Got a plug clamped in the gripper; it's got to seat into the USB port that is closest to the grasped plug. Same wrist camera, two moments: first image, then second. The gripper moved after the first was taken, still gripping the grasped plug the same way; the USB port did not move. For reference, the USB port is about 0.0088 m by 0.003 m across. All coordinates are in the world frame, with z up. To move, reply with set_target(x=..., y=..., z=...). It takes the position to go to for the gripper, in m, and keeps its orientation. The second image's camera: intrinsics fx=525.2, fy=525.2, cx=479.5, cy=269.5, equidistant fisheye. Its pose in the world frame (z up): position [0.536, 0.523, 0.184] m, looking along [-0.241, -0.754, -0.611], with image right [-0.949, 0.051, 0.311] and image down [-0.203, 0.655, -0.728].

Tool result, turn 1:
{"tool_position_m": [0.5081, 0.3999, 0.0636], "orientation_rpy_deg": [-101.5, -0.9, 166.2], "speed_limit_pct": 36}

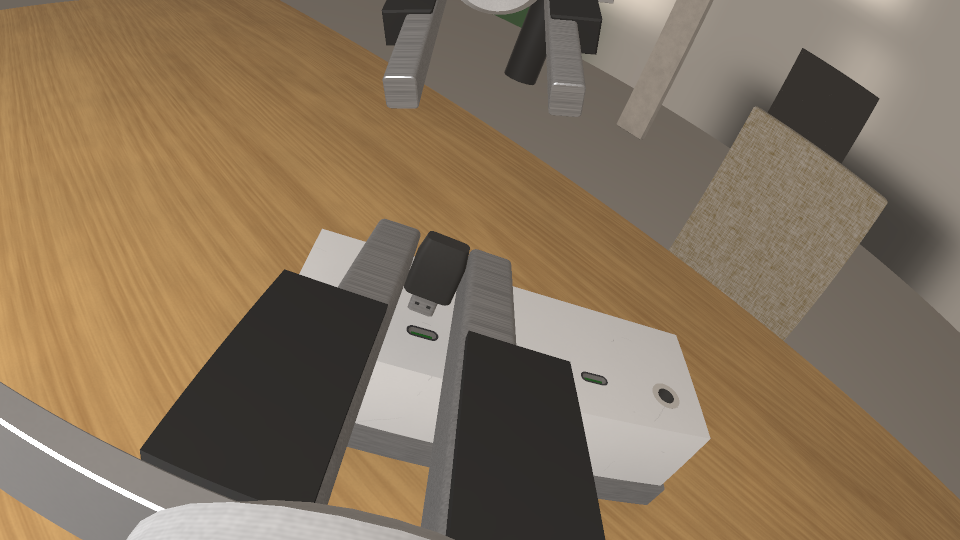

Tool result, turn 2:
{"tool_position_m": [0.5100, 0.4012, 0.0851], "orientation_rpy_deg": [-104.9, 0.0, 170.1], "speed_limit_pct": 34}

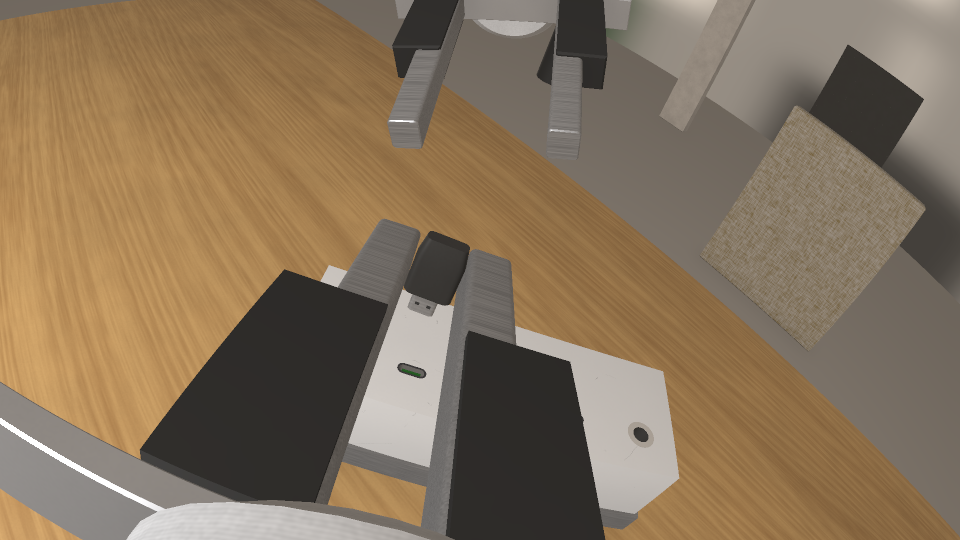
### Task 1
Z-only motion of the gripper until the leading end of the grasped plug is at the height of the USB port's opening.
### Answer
set_target(x=0.5100, y=0.4012, z=0.0600)

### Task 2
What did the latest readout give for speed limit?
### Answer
34%

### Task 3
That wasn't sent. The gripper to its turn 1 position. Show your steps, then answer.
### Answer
Now at [0.5100, 0.4012, 0.0851]
Move by [-0.0019, -0.0013, -0.0215]
x: 0.5100 - 0.0019 = 0.5081
y: 0.4012 - 0.0013 = 0.3999
z: 0.0851 - 0.0215 = 0.0636
Answer: set_target(x=0.5081, y=0.3999, z=0.0636)

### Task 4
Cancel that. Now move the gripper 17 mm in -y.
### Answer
set_target(x=0.5100, y=0.3842, z=0.0851)
